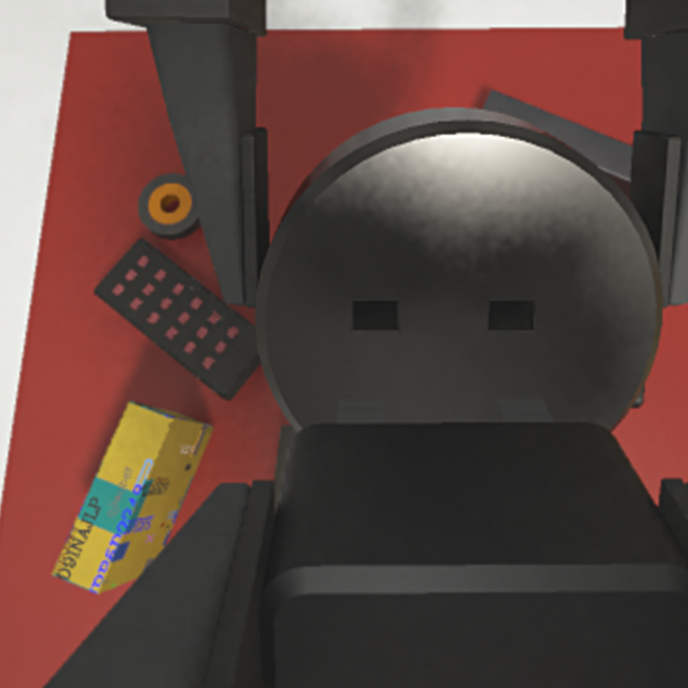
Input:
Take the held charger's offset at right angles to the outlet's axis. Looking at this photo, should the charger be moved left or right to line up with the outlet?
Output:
It should be moved right.
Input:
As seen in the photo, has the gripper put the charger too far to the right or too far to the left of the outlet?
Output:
It has put it too far to the left.
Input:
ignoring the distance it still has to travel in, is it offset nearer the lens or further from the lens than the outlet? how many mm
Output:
further from the lens, 5.9 mm
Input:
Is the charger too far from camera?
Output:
Yes
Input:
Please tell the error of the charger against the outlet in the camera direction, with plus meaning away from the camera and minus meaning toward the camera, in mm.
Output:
+5.9 mm
